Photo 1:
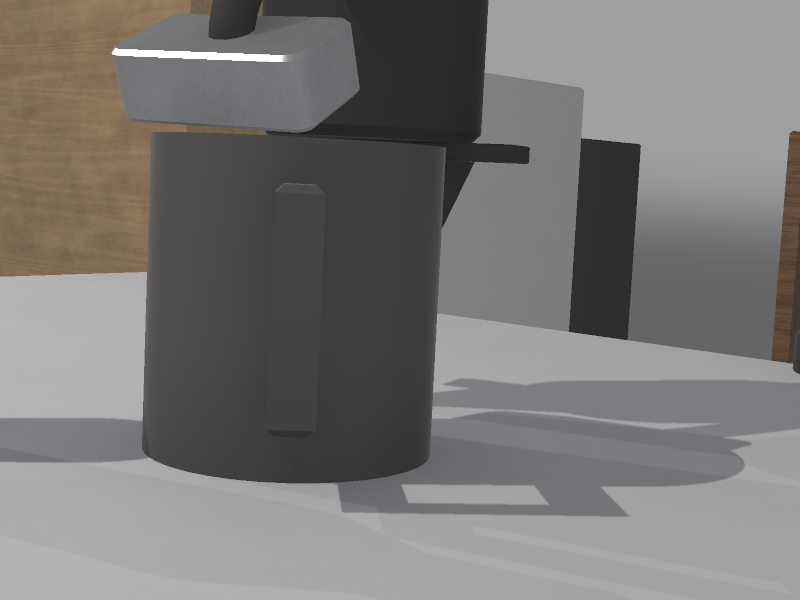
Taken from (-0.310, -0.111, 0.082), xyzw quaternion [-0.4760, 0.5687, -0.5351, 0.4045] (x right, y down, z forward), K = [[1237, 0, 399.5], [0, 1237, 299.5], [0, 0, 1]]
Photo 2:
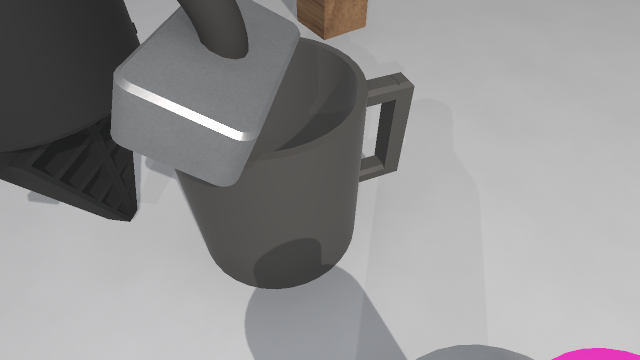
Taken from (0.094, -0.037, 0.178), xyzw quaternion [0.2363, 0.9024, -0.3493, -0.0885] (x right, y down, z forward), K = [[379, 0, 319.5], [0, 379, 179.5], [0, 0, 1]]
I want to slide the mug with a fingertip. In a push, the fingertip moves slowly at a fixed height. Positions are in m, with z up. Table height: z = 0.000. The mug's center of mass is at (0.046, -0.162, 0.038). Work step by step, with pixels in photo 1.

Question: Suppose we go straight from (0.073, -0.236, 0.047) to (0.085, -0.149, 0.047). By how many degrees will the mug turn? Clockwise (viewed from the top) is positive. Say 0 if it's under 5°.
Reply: Center of mass: (292, 322)
Path: (508, 289) to (236, 277)
Looking along the push, its line passes 0.037 m right of the center of mass.
Pushing on the right turns it counterclockwise.
Answer: -58
